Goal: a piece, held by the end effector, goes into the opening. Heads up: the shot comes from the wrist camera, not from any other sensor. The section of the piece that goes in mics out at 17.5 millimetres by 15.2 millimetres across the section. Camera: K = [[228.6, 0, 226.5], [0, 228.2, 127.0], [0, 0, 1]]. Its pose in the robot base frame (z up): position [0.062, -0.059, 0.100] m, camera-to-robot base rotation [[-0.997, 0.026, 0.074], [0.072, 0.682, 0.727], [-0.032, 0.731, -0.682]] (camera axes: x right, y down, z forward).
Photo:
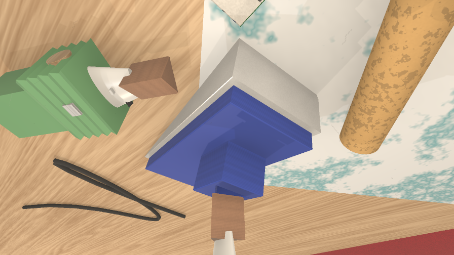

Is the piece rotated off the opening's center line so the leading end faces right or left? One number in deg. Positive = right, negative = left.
-9
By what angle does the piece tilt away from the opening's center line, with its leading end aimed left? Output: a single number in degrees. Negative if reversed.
+9
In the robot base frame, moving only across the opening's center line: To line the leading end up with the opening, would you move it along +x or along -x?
-x
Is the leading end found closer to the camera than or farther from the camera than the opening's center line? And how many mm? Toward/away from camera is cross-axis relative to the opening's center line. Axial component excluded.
1.6 mm farther
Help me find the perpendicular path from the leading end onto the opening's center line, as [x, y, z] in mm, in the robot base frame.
[-1.2, -1.4, 0.4]
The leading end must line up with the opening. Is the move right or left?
Right
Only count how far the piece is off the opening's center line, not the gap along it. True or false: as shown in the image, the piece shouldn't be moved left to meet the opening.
True
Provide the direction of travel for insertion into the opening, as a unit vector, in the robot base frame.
[-0.14, -0.17, -0.98]
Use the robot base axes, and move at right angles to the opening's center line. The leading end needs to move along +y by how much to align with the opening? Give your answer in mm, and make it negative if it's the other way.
-1.4
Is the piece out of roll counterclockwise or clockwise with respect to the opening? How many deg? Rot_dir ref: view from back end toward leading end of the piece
7° counterclockwise
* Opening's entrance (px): [226, 193]
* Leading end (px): [223, 197]
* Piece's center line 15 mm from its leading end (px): [223, 229]
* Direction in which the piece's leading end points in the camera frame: [0.00, -0.85, 0.52]
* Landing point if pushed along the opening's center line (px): [224, 194]
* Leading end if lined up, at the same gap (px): [225, 196]
